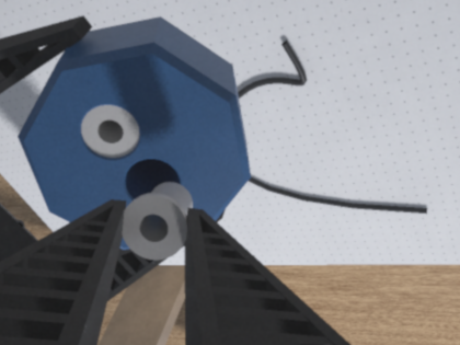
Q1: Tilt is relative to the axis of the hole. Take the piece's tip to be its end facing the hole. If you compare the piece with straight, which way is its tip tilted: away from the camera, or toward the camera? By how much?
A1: Away from the camera, 14.5 degrees

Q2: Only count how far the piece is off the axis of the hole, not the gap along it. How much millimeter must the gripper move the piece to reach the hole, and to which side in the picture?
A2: 5.4 mm to the left

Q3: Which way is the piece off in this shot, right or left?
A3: It's off to the right.

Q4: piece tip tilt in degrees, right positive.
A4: 9.9

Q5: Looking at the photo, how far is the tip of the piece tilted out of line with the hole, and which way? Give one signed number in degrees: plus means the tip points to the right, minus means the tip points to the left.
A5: 9.9°

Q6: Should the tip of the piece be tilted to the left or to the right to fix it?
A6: The tip should be tilted to the left.
